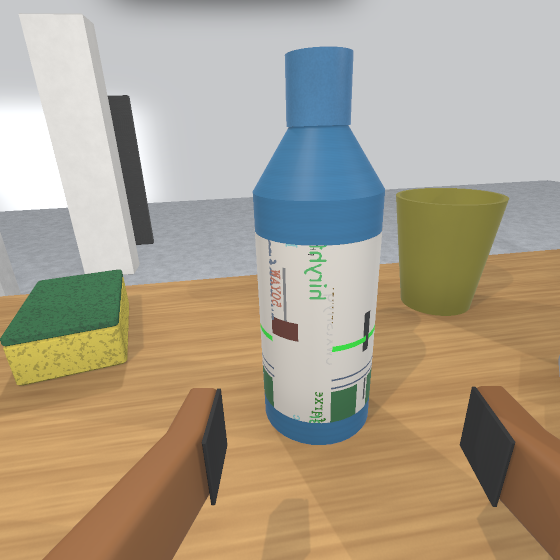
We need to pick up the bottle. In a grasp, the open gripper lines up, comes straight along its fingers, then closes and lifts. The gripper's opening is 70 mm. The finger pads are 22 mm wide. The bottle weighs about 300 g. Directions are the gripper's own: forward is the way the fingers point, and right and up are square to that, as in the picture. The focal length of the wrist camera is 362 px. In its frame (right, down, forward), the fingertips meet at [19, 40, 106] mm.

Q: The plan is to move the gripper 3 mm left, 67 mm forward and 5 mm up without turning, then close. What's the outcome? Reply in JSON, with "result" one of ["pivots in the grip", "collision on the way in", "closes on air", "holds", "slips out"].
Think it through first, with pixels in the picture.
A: Open fingertips: [242, 302] and [395, 299]
Their height above the table: 80 mm
Way in: clear.
The fingers overlap it by 8 mm from their tips.
They meet a corner or a slope.
That's too steep for friction to hold.
Answer: {"result": "slips out"}

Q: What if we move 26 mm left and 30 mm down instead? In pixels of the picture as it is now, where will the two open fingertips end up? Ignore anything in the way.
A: [154, 488] and [366, 489]

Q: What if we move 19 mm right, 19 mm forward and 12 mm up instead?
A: [287, 346] and [504, 343]

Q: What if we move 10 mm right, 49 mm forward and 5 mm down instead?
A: [267, 341] and [434, 339]

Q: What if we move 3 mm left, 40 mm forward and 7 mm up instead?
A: [231, 329] and [412, 327]

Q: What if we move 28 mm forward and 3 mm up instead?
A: [235, 354] and [429, 353]

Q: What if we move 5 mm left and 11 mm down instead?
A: [210, 444] and [440, 444]

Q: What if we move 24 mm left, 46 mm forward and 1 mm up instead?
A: [184, 335] and [354, 333]
